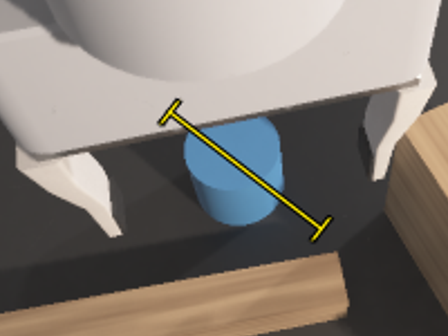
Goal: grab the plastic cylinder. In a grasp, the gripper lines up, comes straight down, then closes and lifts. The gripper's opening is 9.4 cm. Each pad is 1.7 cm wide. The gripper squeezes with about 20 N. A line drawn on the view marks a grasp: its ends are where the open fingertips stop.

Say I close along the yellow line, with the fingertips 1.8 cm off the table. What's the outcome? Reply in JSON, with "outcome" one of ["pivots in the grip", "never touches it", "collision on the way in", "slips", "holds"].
{"outcome": "holds"}
